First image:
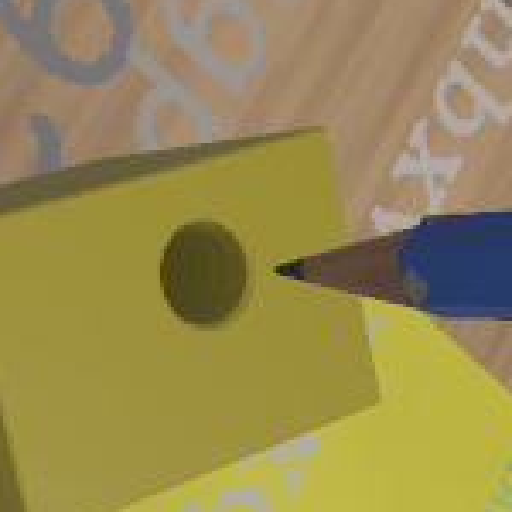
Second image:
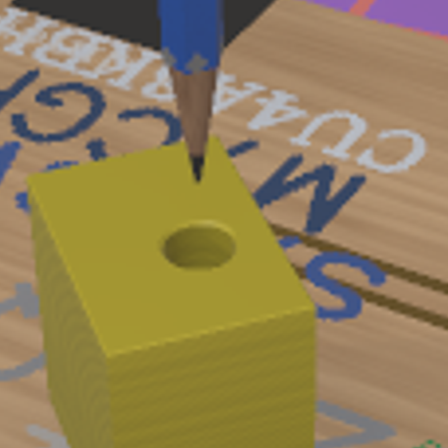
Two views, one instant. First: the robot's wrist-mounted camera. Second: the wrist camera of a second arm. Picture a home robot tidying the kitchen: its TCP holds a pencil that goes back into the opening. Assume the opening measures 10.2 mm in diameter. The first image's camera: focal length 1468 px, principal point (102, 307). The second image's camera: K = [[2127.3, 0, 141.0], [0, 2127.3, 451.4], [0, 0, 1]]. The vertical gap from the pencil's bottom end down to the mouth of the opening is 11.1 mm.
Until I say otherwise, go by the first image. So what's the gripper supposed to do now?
It's lined up and straight, so push it straight in.
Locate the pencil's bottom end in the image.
(278, 270)
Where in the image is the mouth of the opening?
(207, 272)
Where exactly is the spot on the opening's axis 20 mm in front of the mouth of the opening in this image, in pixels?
(343, 270)
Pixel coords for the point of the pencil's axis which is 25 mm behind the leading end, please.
(482, 266)
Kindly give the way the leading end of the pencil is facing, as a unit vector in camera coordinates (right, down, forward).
[-0.52, -0.01, 0.86]
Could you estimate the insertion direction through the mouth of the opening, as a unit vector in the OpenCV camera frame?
[-0.51, -0.01, 0.86]
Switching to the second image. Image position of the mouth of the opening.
(199, 244)
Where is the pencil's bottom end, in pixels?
(197, 180)
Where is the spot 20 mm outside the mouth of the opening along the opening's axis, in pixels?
(194, 126)
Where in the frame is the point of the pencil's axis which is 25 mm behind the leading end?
(191, 23)
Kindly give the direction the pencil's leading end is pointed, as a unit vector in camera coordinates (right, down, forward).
[0.05, 0.72, 0.69]
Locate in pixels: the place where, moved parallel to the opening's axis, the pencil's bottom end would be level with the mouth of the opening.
(200, 244)
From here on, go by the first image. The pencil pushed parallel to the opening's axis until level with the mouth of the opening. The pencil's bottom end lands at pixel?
(207, 271)
